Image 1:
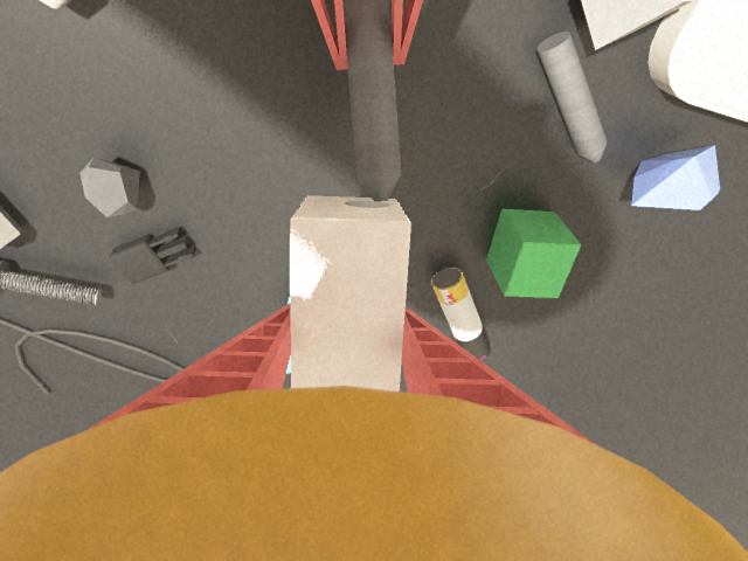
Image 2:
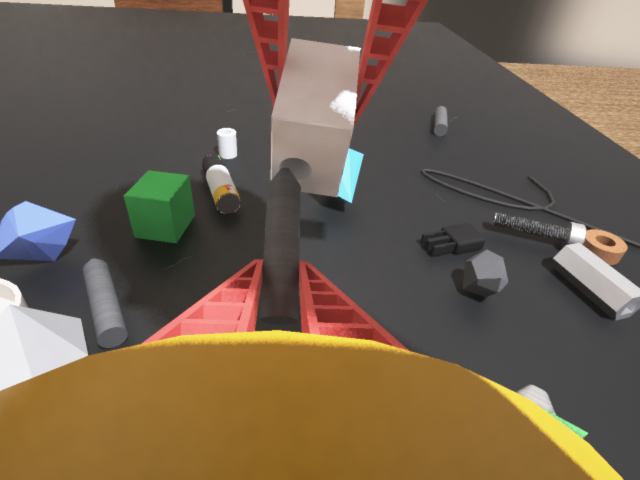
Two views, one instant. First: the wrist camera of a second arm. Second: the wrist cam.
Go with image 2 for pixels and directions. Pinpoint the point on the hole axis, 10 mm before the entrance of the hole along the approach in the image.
(292, 187)
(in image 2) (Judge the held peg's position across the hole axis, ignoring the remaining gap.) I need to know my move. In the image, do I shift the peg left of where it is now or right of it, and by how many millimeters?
Right of it, 4.3 mm
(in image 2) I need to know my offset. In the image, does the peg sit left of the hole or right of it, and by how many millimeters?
Left of it, 4.3 mm
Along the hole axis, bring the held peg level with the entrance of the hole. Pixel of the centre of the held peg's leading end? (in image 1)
(380, 204)
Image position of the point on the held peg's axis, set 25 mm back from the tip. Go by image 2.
(282, 222)
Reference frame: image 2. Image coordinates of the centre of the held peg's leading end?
(285, 170)
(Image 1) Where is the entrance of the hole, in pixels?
(367, 204)
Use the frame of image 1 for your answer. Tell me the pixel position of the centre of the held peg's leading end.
(381, 201)
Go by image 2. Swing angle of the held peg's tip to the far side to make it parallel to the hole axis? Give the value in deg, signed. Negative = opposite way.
8.6
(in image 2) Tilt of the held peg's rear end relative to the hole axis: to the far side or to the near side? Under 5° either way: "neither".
Far side
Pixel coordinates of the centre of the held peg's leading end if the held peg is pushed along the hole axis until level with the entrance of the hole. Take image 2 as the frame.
(285, 168)
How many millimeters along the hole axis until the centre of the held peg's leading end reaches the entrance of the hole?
1.0 mm
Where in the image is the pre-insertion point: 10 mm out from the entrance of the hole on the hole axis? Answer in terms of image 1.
(368, 171)
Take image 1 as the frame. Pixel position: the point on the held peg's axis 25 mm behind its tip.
(374, 118)
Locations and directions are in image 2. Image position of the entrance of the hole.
(295, 169)
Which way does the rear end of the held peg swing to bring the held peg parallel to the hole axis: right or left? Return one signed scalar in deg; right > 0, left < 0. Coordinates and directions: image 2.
-7.6
